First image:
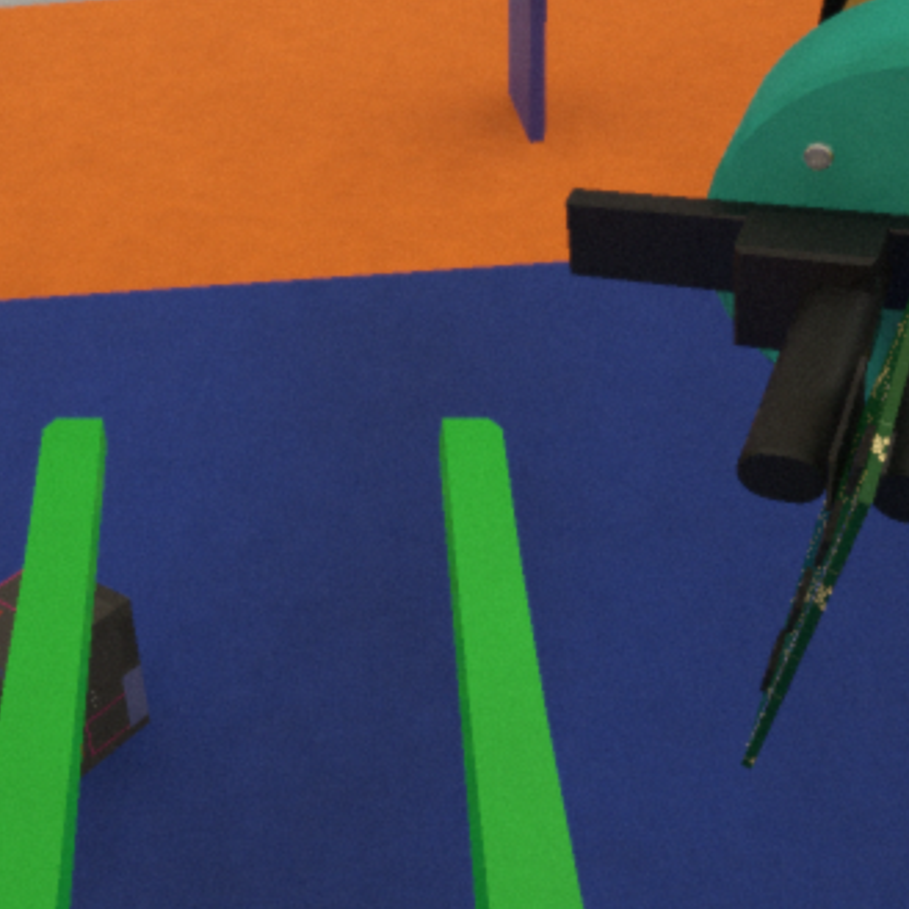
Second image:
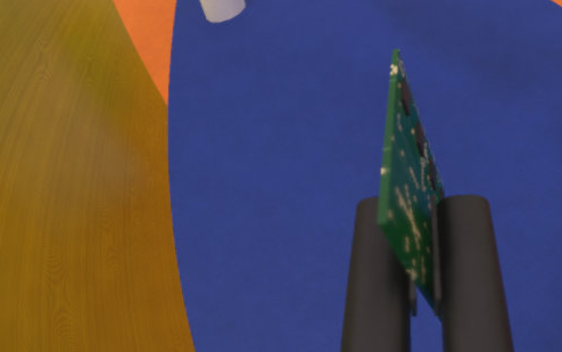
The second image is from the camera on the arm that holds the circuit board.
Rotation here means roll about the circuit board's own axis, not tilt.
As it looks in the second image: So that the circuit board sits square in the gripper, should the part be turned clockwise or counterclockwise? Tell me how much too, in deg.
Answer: clockwise, 13°

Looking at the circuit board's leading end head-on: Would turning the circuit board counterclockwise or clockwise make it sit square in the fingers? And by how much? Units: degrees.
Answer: counterclockwise, 13°

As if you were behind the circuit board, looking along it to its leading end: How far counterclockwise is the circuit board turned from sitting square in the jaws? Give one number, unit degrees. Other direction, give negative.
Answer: 13
